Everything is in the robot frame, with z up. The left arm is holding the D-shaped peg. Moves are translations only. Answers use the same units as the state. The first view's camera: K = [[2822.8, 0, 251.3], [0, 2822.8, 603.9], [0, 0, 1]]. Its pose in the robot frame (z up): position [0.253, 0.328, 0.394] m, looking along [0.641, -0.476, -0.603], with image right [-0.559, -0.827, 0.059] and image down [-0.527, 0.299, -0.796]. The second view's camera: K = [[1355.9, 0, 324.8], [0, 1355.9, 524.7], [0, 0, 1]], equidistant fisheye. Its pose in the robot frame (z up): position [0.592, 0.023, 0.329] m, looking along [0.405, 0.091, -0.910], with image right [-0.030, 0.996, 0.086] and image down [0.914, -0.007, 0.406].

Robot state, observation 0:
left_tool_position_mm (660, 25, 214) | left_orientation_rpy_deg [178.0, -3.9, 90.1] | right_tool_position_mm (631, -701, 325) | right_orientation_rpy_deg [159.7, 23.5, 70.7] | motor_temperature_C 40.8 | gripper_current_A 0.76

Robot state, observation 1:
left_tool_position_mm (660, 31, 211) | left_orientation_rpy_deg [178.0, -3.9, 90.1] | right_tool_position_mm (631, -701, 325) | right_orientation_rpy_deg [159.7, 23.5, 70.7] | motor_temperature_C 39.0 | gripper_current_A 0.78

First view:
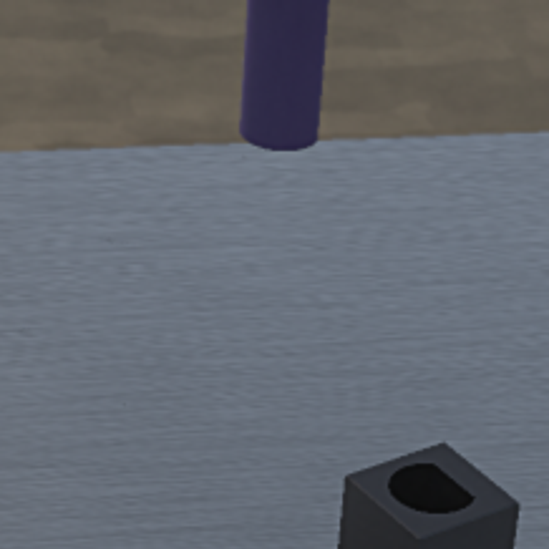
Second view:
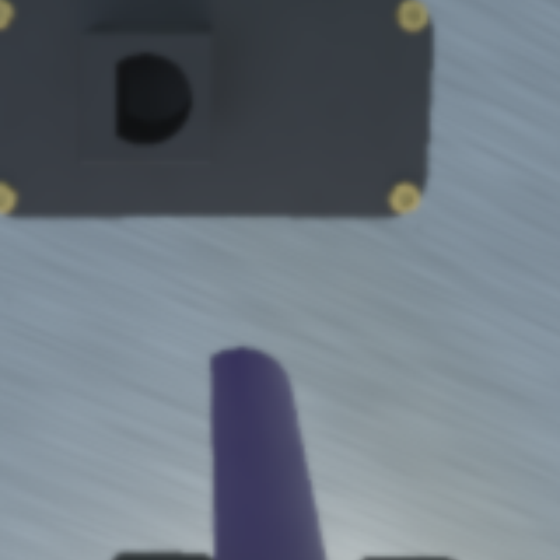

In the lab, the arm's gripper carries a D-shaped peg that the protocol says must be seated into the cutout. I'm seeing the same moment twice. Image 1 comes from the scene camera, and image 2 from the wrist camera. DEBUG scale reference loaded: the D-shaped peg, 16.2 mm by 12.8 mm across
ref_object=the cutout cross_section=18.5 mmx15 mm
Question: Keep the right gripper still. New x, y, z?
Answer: (631, -701, 325)

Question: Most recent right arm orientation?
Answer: [159.7, 23.5, 70.7]

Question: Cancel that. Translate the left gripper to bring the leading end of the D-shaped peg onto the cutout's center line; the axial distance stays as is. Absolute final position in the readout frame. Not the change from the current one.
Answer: (621, 14, 211)
